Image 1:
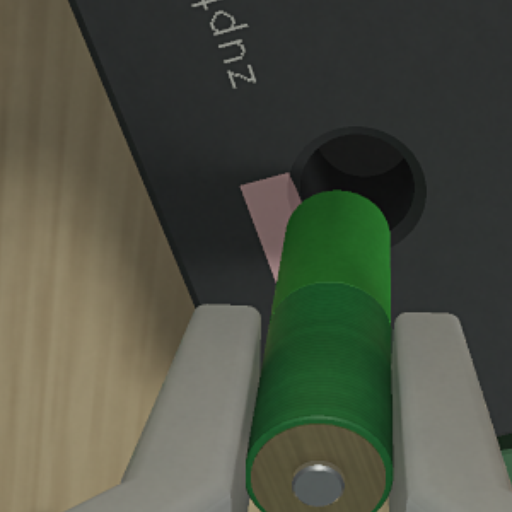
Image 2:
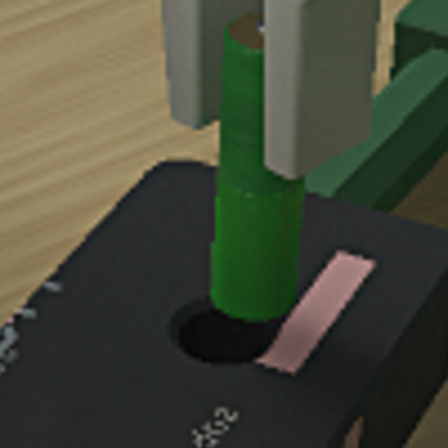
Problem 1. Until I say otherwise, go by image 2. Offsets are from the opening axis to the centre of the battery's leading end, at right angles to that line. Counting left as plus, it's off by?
-4.6 mm
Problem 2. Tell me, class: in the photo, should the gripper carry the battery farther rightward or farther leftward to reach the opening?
It should carry it farther leftward.
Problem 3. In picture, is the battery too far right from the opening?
Yes
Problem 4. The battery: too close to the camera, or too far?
Too far
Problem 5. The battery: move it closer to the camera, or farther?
Closer
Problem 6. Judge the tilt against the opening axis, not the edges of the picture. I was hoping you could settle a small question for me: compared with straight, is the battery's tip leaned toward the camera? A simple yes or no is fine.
Yes
